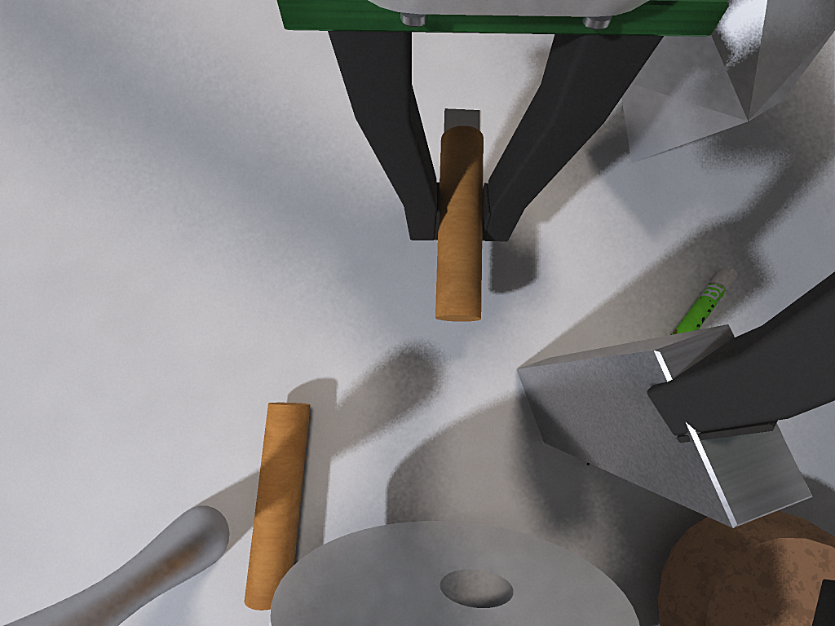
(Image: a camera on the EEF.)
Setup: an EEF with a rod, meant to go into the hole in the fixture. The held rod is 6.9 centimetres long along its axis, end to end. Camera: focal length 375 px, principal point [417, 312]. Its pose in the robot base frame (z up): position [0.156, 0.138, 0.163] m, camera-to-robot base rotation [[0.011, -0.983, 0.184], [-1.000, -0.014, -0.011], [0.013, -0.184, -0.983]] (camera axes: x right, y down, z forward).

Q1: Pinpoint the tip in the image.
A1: [458, 318]

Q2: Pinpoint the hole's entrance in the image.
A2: [476, 586]

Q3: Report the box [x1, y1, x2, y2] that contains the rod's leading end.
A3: [435, 315, 481, 321]

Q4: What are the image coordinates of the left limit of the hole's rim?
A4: [440, 583]

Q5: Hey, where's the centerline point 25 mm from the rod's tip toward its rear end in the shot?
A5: [459, 250]

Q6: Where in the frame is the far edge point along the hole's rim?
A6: [475, 569]

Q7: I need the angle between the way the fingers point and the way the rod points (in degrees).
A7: 71.0

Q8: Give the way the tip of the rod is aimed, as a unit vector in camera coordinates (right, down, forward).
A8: [-0.04, 0.99, -0.15]

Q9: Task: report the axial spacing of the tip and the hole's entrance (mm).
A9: 76.7

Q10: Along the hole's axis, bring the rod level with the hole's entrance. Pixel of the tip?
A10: [460, 557]

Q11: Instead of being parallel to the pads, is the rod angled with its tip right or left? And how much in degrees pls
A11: 1.5° left

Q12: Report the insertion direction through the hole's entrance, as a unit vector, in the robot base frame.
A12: [-1.00, 0.00, 0.00]

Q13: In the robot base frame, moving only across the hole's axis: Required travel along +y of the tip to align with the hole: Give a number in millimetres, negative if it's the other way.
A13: -2.2

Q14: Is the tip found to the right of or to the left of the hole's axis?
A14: Left

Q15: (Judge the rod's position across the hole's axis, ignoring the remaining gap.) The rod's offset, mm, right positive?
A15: -4.5 mm

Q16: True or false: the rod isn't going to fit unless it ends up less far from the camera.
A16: True

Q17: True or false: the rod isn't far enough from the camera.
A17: False

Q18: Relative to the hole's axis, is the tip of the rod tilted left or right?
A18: Left

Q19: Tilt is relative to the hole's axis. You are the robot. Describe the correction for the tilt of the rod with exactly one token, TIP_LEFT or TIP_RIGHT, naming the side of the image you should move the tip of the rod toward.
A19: TIP_RIGHT

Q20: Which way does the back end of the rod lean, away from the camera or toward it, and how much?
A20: Toward the camera, 1.6 degrees.

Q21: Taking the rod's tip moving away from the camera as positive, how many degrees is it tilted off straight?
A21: 1.6°

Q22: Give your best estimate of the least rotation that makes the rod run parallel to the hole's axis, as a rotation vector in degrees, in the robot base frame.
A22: [0, 2, 2]
